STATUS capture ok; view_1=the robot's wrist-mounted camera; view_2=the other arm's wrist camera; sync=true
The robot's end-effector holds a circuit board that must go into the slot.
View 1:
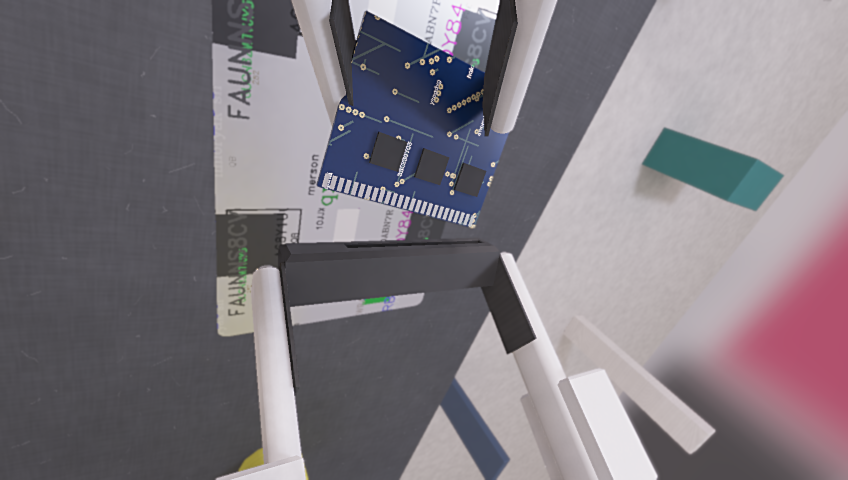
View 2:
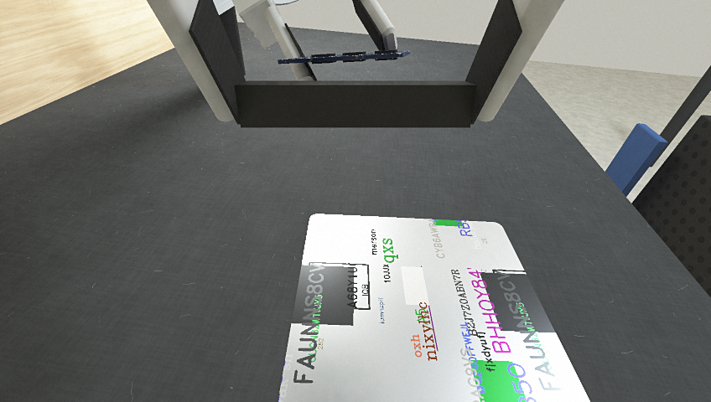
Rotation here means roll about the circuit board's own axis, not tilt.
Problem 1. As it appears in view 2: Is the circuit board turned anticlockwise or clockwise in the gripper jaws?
clockwise
